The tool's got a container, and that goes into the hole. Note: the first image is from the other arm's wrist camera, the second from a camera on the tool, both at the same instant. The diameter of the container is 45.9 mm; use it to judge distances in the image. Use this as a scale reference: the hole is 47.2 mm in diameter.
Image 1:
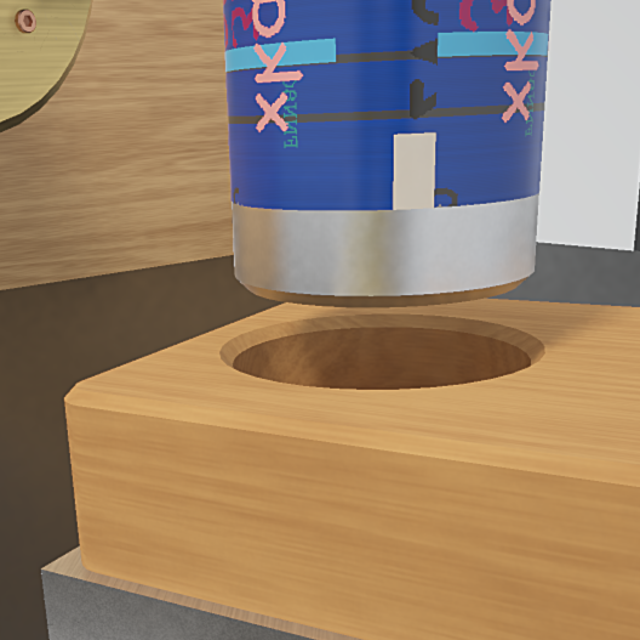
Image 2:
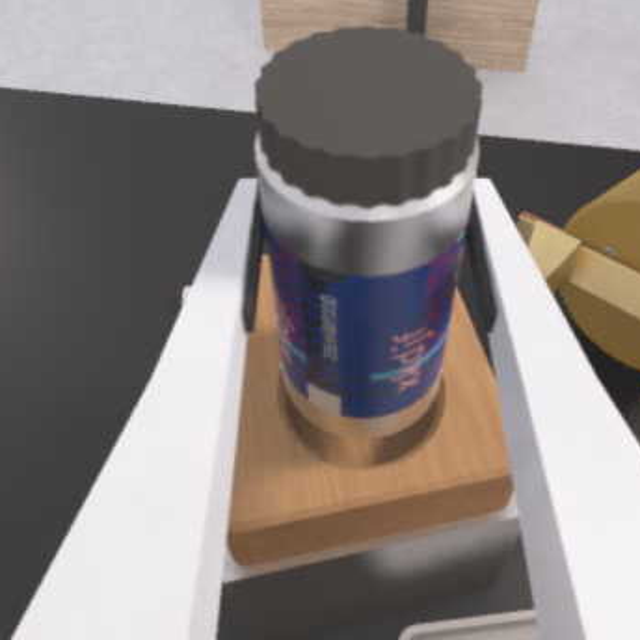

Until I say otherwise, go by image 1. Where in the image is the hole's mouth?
(378, 346)
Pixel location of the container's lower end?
(381, 281)
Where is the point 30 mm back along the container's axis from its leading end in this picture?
(383, 75)
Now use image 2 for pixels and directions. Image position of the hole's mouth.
(361, 387)
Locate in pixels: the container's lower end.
(361, 367)
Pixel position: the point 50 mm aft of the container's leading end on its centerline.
(364, 255)
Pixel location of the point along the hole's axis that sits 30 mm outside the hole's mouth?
(362, 330)
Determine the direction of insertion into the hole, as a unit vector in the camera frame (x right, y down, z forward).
[0.01, 0.72, 0.69]
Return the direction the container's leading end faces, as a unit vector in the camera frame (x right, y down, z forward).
[0.01, 0.72, 0.69]
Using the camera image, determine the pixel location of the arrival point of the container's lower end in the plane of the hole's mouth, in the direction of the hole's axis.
(361, 386)
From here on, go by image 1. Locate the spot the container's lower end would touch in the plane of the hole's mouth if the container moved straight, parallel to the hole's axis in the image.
(381, 346)
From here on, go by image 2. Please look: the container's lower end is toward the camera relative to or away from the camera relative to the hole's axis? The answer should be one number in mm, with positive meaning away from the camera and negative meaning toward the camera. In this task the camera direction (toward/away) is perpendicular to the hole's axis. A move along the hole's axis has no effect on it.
0
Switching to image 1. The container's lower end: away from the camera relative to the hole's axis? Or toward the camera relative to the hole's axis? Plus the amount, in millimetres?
0 mm
